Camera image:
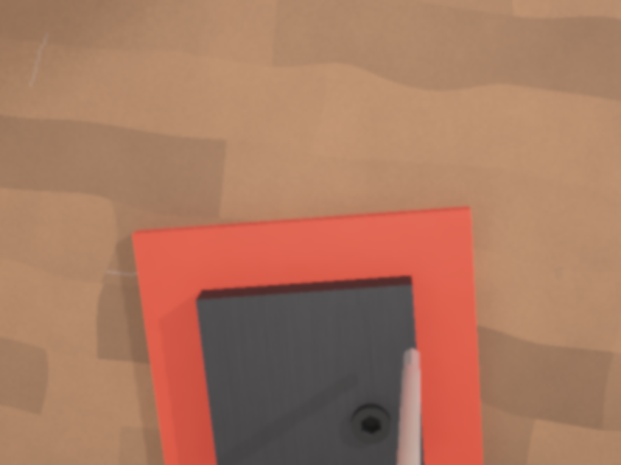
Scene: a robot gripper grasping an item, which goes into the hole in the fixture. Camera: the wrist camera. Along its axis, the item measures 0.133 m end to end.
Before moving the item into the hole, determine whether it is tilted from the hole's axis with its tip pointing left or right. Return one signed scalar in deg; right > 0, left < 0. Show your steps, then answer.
Tip at [411, 355]
30 mm back along its center line: [410, 413]
If it were straight, that would be at [418, 420]
The difference has a component of 8.2 px left
At about 6.32 px/mm, that's 8.2 / 6.32 = 1.3 mm
Its rear end leans asin(1.3 / 30) = 2° that way, so its tip points right
Final answer: +2

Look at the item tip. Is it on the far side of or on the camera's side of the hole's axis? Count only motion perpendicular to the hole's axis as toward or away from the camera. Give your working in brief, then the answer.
Tip at [411, 355], hole at [370, 426]
Gap along the axis ≈ 7.5 mm
Pushed straight in, it lands at [410, 342]
Its miss has a component of 81.7 px towards the camera
Scale that way ≈ 4.74 px/mm
Offset = 81.7 / 4.74 = 17.2 mm
Final answer: camera's side

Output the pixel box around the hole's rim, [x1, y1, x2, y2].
[362, 417, 379, 434]

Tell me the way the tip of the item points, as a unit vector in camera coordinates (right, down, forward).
[0.06, -0.24, 0.97]

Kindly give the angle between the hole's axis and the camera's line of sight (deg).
24°

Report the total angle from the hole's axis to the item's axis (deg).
3°
